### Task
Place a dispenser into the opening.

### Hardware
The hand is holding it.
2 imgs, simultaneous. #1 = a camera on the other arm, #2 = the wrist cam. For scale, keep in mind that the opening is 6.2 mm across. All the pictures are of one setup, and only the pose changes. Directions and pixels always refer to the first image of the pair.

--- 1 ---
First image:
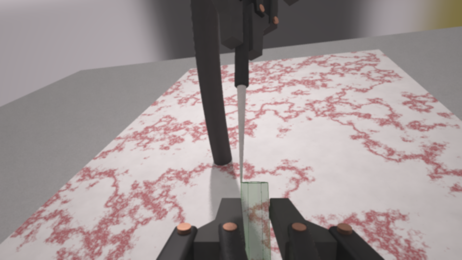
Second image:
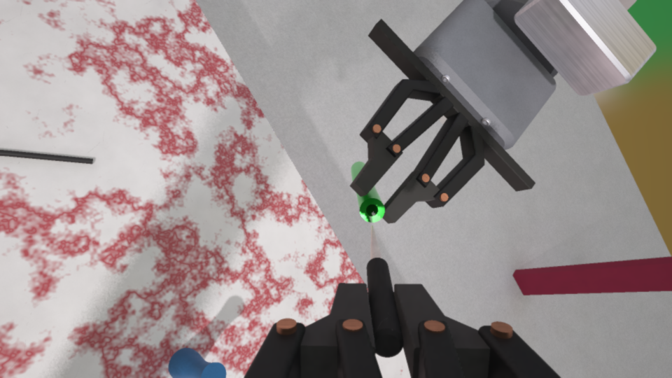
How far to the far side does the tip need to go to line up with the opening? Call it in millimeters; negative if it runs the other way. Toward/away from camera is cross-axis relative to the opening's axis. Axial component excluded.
-5.4
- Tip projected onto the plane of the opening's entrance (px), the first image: [241, 183]
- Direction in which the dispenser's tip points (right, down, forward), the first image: [-0.02, 0.95, -0.30]

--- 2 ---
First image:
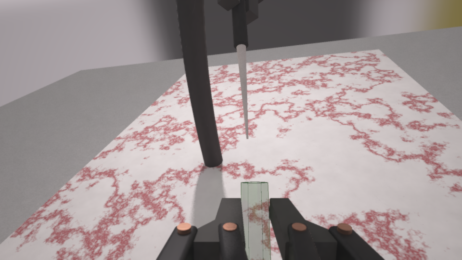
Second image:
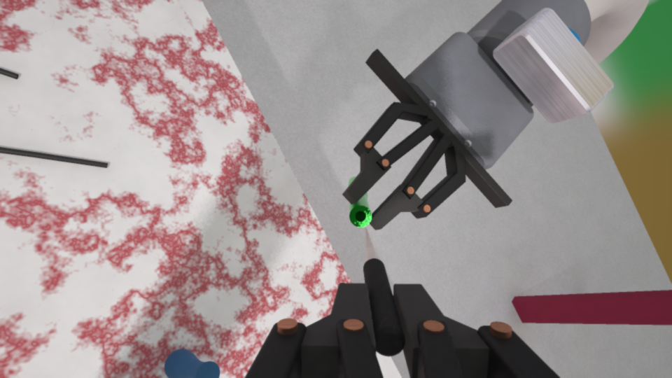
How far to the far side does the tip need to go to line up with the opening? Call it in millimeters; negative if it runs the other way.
+0.4
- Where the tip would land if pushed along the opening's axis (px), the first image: [248, 182]
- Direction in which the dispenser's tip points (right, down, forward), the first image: [0.05, 0.96, -0.29]

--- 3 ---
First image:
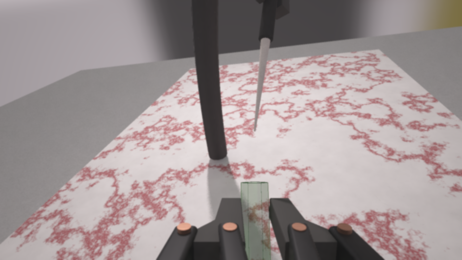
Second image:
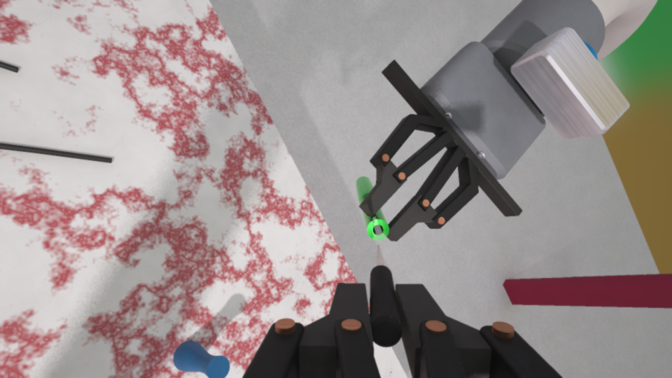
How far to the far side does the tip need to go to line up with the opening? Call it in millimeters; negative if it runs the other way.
-2.1
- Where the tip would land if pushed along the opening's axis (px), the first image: [255, 182]
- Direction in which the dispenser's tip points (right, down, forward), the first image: [-0.14, 0.96, -0.24]

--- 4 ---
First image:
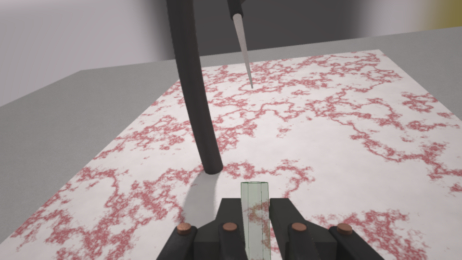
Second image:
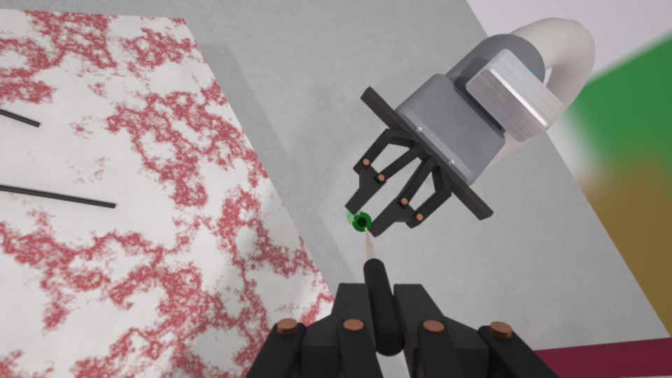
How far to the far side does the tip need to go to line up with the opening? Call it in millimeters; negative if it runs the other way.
-1.3
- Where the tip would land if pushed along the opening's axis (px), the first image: [254, 182]
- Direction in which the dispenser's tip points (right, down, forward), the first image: [0.14, 0.90, -0.41]
